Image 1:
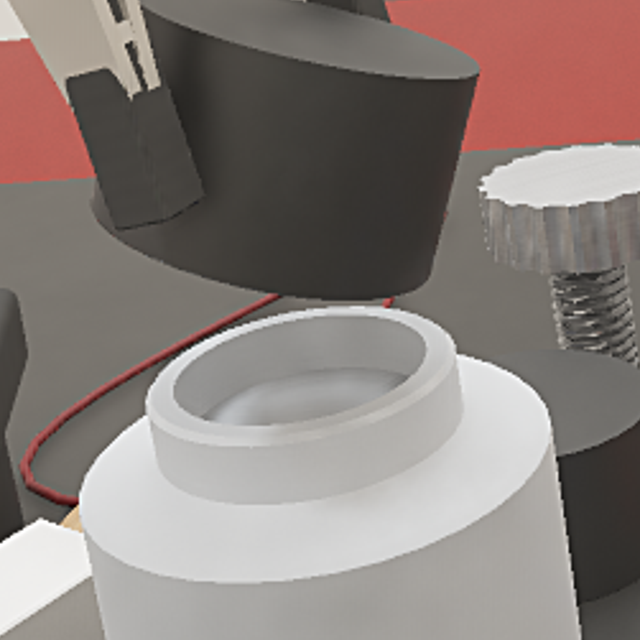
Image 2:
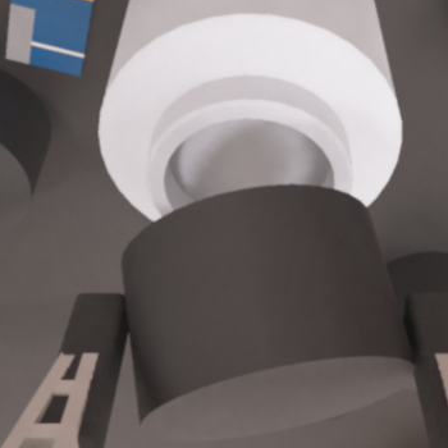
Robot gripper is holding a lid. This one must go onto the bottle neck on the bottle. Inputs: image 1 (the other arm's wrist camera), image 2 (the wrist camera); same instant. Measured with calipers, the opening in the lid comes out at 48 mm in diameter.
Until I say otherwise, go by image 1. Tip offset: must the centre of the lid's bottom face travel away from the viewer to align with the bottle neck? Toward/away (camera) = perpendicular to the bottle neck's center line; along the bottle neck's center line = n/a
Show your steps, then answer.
Image 1: leading end at [262, 234], bottle neck at [300, 366]
Image 2: leading end at [247, 247], bottle neck at [249, 186]
Let g be the gap along the axis, d the offset away from image 1's camera, and s the offset to the right in image 1
s ≈ -2.1 mm
In image 1 it looks 19.9 mm out along the axis: 0.92 g + 0.39 d = 19.9
In image 2 it looks -0.1 mm across the axis (right is positive): 0.82 d + 0.57 s = -0.1
Solving: g = 21.1 mm, d = 1.3 mm
So: no

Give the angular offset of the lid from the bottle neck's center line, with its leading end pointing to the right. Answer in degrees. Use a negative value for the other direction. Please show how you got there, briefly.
Leading end at [262, 234]
30 mm back along its center line: [305, 40]
If it were straight, that would be at [227, 39]
The difference has a component of 76.6 px to the right
At about 6.91 px/mm, that's 76.6 / 6.91 = 11.1 mm
Its tail end leans asin(11.1 / 30) = 22° that way, so its leading end points to the left
So: -22

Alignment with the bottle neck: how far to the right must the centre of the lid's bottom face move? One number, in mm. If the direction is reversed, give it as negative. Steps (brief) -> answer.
Leading end at [262, 234], bottle neck at [300, 366]
Gap along the axis ≈ 21.1 mm
Pushed straight on, it lands at [285, 365]
Its miss has a component of 13.7 px to the left
Scale that way ≈ 6.64 px/mm
Offset = 13.7 / 6.64 = 2.1 mm
So: +2.1
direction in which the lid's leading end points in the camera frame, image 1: [-0.22, 0.96, 0.17]
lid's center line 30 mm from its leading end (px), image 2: [278, 393]
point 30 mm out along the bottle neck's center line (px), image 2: [247, 289]
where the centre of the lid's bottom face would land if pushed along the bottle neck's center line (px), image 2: [248, 178]

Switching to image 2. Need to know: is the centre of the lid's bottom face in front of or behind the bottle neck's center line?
in front

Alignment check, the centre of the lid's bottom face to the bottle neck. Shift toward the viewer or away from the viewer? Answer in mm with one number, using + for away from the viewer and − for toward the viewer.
+2.5

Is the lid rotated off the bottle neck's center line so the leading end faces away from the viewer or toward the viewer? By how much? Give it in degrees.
toward, 18°

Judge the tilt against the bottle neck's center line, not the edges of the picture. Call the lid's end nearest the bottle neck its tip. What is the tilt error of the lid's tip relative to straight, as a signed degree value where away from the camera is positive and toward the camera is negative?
-18°
